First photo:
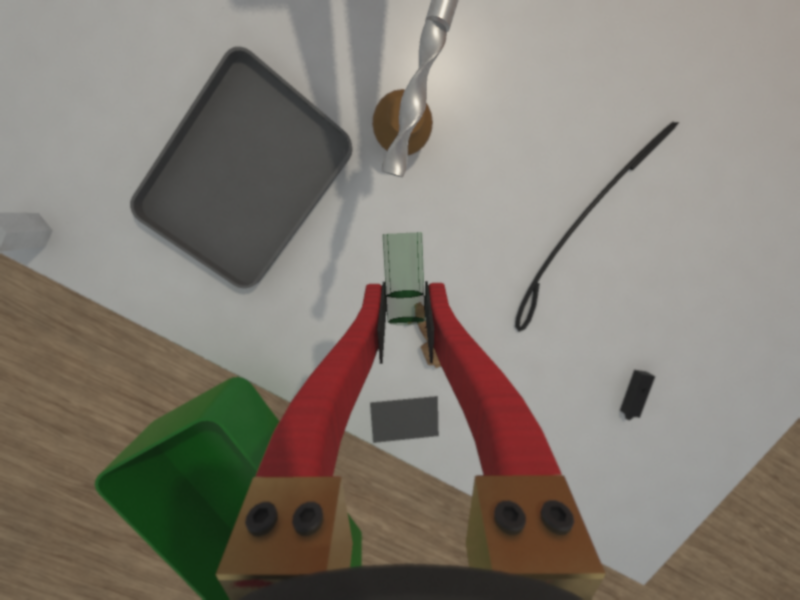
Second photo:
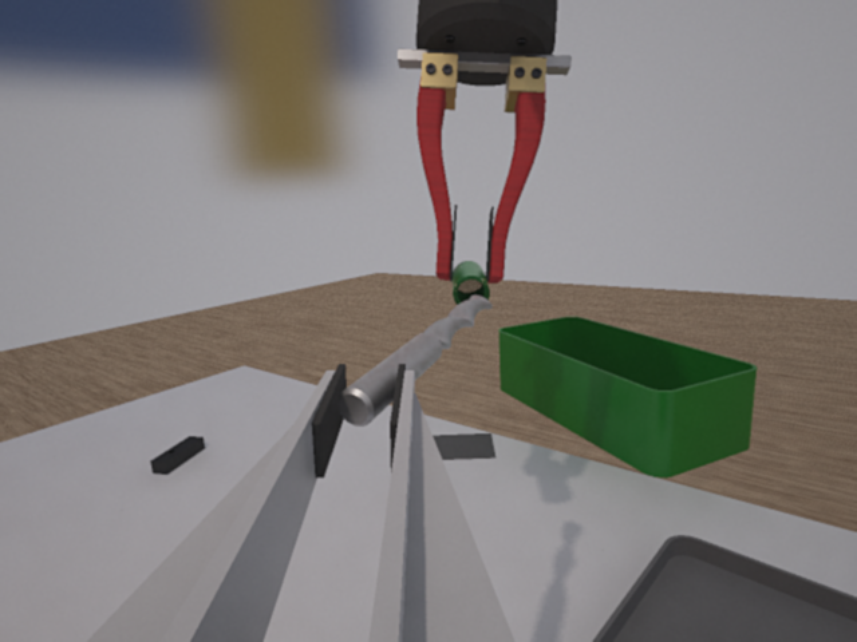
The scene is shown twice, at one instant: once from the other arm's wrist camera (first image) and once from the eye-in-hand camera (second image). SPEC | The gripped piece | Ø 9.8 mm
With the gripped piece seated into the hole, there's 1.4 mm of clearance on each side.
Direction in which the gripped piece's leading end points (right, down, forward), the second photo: [0.39, -0.28, 0.88]
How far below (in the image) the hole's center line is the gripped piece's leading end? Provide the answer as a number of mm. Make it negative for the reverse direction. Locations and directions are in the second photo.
-2.2
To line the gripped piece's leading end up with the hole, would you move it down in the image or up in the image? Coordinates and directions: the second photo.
Down
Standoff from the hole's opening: 23.2 mm
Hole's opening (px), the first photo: [402, 233]
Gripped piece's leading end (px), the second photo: [481, 302]
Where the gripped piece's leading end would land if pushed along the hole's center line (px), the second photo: [478, 289]
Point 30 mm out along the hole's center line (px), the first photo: [398, 156]
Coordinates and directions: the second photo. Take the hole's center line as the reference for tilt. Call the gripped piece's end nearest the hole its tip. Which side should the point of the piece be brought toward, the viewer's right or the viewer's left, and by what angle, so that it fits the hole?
The viewer's left, 21°
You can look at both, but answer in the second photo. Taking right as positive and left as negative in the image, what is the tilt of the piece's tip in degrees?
21°
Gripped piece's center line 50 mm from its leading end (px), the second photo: [435, 341]
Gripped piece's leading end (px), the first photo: [392, 174]
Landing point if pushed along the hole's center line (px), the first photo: [395, 233]
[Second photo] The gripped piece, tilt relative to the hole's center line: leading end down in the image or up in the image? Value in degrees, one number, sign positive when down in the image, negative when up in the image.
-1
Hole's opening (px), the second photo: [471, 293]
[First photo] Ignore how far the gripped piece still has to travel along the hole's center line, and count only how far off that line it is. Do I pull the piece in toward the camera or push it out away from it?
Push it out away from the camera, 2.3 mm.
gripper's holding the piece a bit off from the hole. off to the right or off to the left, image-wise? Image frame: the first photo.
to the left
